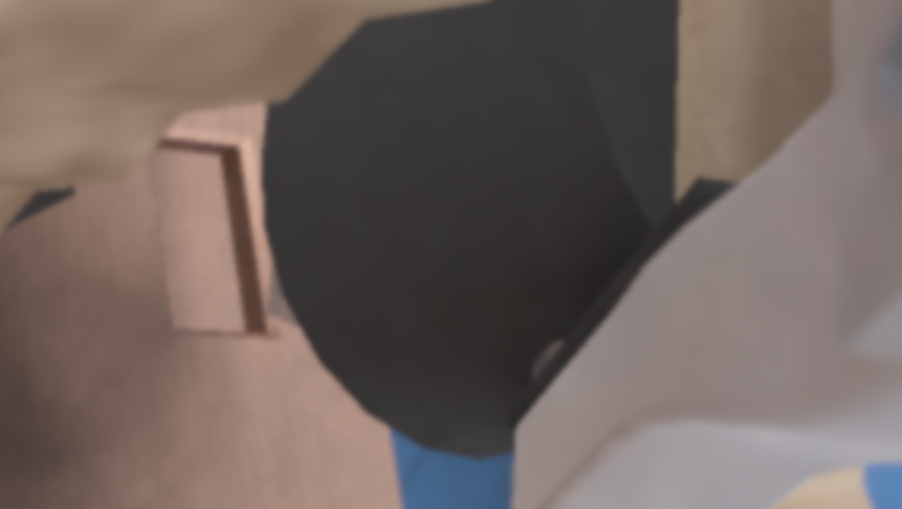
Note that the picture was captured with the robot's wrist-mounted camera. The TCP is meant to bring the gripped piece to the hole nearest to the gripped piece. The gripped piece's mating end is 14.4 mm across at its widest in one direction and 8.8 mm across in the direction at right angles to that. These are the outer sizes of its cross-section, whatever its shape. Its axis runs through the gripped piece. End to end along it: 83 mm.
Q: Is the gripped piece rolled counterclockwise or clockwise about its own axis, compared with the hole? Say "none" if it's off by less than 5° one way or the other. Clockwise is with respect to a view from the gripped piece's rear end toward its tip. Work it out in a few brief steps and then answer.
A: Across its tip, its midline runs from [302, 330] to [316, 194]
Matched to the hole, that would run from [320, 334] to [298, 189]
So it's rolled about 18° clockwise
Final answer: Clockwise
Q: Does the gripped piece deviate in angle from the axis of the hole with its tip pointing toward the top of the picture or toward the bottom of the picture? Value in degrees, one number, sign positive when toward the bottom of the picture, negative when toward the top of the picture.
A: 1
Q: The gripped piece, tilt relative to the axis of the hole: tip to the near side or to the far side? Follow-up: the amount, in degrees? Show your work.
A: Tip at [309, 261]
30 mm back along its center line: [651, 116]
If it were straight, that would be at [664, 119]
The difference has a component of 10.6 px to the near side
At about 9.99 px/mm, that's 10.6 / 9.99 = 1.1 mm
Its rear end leans asin(1.1 / 30) = 2° that way, so its tip points to the far side
Final answer: Far side, 2°
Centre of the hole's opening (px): [213, 232]
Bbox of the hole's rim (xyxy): [152, 131, 273, 331]
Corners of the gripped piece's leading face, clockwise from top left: [280, 178], [350, 210], [338, 345], [266, 315]
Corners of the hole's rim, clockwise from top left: [152, 131], [245, 143], [273, 331], [178, 326]
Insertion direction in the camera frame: [-0.54, 0.25, 0.81]
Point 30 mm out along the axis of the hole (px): [530, 91]
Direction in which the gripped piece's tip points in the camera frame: [-0.50, 0.25, 0.83]
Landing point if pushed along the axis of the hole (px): [233, 291]
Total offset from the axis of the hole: 4.7 mm
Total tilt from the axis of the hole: 2°
